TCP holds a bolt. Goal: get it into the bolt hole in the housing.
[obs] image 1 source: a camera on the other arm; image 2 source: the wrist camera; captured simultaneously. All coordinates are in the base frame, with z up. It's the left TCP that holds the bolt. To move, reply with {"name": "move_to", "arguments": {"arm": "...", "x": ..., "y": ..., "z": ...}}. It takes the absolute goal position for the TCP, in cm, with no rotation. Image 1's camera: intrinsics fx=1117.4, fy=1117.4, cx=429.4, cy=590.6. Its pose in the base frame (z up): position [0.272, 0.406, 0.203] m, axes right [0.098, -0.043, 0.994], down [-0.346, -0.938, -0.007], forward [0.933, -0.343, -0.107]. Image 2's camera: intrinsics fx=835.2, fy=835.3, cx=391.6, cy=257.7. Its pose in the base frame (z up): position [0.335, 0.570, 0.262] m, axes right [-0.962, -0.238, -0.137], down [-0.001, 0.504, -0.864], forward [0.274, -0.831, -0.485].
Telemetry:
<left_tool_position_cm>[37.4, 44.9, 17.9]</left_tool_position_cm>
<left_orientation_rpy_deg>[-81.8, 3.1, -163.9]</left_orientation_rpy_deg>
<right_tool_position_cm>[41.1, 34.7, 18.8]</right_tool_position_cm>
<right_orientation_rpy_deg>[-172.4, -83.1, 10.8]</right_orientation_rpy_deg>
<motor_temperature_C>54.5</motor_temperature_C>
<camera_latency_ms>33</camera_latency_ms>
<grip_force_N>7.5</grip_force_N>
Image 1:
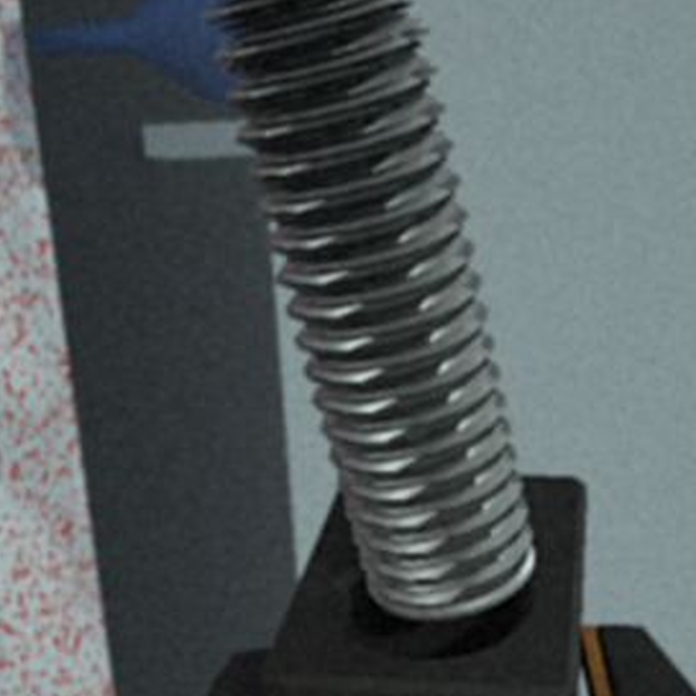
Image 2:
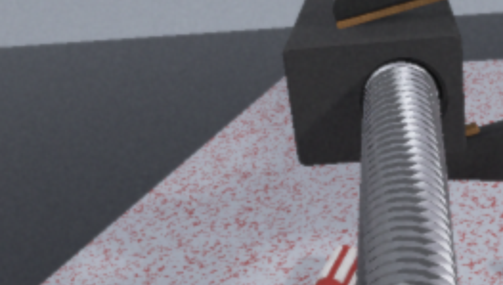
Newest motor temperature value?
54.5 C
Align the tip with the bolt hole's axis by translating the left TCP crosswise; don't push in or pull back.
{"name": "move_to", "arguments": {"arm": "left", "x": 37.3, "y": 44.9, "z": 17.6}}
